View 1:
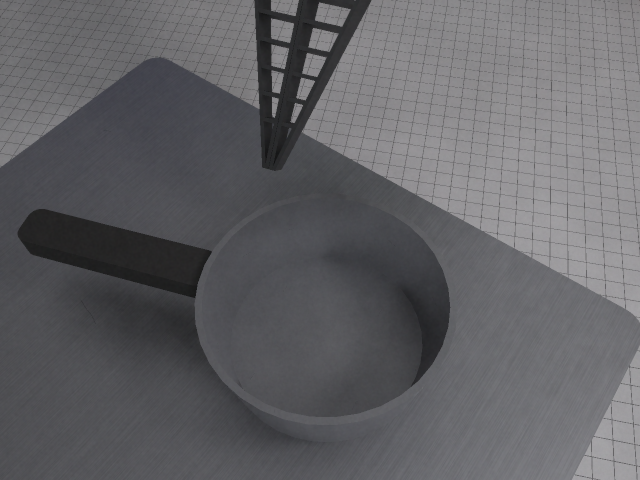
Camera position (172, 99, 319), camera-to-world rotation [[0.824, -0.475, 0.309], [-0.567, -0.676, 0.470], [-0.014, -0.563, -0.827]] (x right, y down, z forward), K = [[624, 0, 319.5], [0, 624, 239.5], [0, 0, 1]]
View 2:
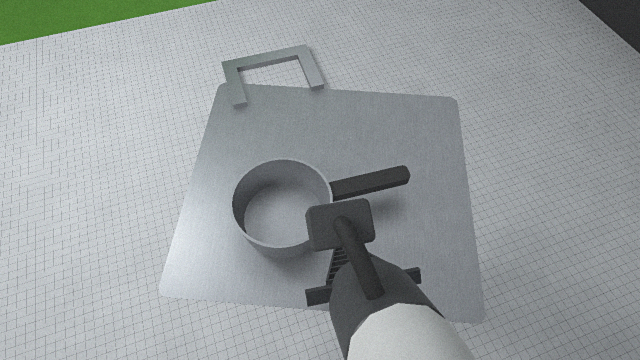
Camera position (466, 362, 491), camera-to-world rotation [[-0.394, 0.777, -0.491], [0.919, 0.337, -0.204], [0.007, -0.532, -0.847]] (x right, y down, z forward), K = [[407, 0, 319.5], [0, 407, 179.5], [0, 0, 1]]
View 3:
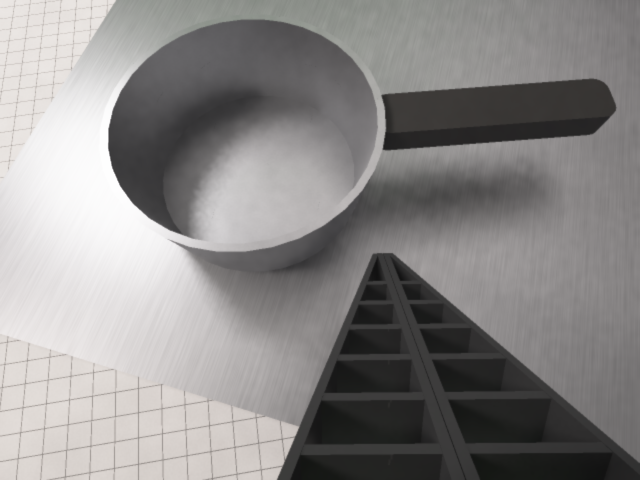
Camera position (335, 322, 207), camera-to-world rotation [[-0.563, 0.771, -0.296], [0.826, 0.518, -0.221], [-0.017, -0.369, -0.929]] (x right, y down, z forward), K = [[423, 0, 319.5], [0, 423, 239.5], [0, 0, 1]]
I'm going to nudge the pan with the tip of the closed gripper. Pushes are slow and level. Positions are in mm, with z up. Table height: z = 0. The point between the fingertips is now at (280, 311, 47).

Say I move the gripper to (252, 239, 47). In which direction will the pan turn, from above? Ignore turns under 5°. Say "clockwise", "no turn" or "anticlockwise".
no turn

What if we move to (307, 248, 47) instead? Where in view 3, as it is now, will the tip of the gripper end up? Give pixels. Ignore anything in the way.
(216, 236)

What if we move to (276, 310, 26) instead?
(380, 273)
